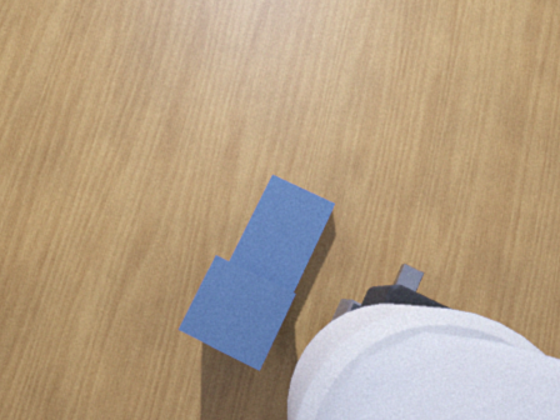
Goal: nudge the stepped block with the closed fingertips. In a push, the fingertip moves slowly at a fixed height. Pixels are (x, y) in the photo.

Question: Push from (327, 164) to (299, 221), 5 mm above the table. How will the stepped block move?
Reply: It slides along with almost no turn.
